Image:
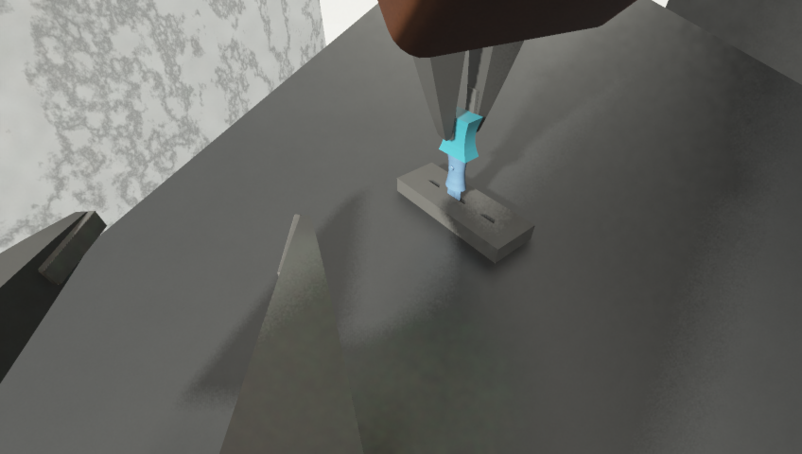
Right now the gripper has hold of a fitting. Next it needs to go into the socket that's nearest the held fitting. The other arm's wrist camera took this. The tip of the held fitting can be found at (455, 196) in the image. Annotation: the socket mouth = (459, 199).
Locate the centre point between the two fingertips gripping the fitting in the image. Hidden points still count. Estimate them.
(458, 134)
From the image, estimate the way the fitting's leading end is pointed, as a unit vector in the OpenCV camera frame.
[0.04, 0.75, 0.66]
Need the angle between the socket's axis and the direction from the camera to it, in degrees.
53.5
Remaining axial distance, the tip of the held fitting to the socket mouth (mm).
0.2 mm
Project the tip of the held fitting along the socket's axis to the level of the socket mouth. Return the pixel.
(455, 196)
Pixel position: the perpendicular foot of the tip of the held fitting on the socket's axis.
(460, 199)
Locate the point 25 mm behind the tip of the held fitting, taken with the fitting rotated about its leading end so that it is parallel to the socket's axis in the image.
(458, 159)
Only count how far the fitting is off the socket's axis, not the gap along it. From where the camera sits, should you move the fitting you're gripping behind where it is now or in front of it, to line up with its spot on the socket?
In front
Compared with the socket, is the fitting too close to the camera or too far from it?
Too far
